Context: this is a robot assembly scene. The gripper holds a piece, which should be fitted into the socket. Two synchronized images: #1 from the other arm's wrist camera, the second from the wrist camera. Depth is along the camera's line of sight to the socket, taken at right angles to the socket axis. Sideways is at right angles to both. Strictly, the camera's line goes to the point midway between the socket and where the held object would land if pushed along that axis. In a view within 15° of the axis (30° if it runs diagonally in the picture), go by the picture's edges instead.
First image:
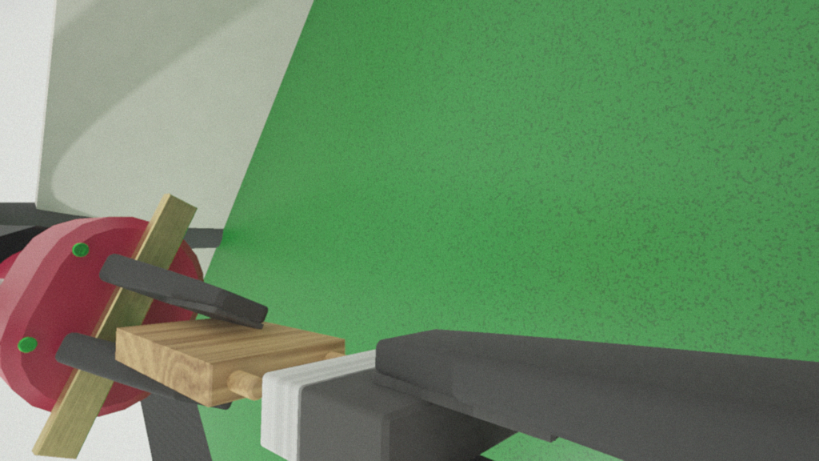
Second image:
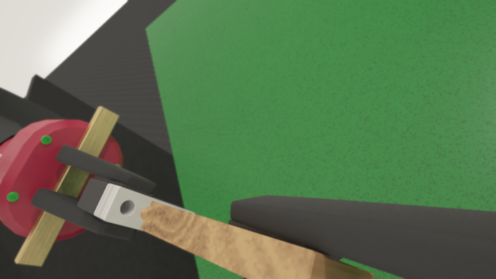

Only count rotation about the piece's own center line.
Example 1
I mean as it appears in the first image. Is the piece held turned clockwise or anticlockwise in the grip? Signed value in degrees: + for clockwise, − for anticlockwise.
-23
